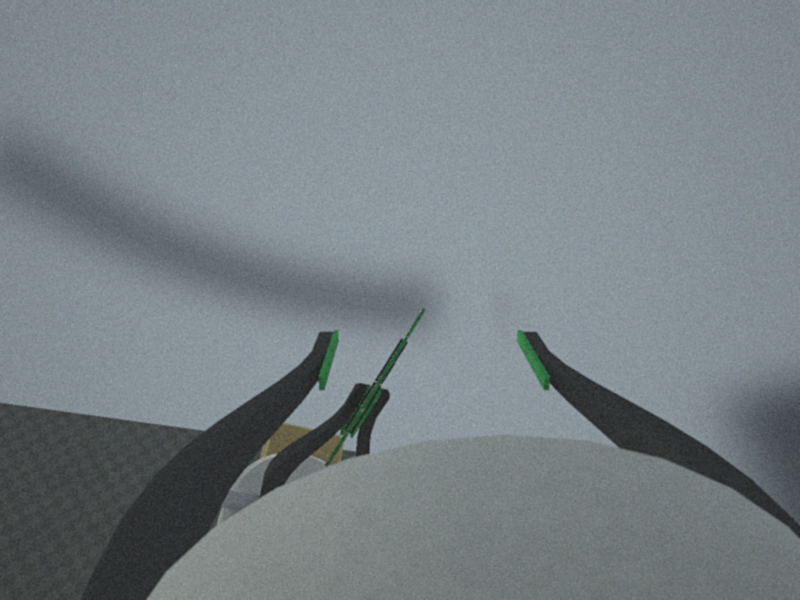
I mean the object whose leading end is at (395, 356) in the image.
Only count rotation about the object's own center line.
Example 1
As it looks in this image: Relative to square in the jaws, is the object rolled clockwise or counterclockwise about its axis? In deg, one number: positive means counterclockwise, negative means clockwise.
-23
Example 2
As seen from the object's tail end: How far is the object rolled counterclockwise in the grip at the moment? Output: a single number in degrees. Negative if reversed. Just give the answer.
23
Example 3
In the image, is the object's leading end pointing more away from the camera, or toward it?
toward
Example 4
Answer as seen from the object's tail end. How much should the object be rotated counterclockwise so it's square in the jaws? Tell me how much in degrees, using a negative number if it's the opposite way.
-23
